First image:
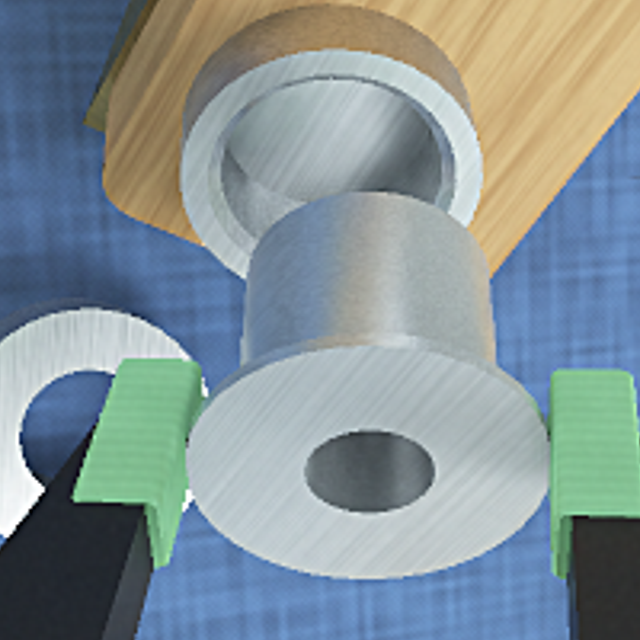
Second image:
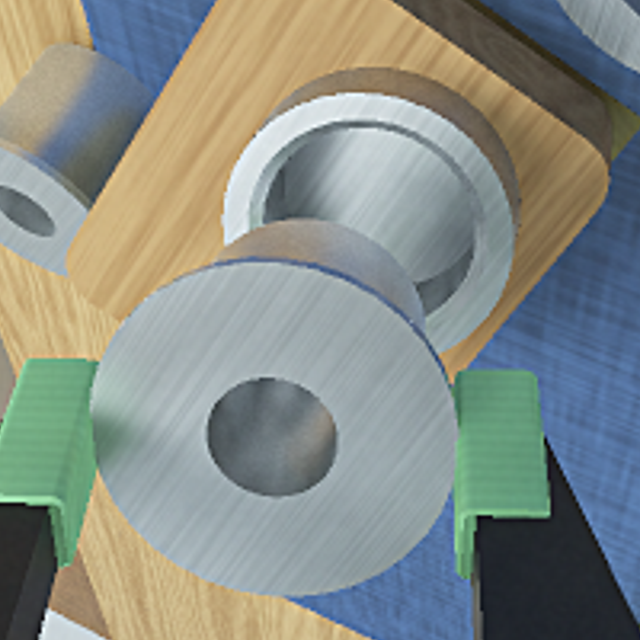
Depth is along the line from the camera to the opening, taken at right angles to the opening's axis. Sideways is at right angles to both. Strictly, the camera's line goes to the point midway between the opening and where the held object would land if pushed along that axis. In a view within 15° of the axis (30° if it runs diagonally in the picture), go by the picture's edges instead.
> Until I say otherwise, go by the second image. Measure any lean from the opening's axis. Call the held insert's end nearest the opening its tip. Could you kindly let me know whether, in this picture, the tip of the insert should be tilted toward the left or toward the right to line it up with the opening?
The tip should be tilted toward the right.
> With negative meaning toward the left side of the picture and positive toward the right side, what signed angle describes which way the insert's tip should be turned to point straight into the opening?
+2°
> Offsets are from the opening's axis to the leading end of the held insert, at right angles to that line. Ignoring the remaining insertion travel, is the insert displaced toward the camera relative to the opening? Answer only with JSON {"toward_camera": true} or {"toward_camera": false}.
{"toward_camera": false}
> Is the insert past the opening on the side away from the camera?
Yes
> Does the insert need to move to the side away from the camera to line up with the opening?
No
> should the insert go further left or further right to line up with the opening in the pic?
further right
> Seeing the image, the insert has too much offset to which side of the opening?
The left
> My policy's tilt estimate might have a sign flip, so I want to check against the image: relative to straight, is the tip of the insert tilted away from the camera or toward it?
The tip is tilted away from the camera.
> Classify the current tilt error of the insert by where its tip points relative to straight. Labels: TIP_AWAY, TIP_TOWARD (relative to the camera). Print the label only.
TIP_AWAY
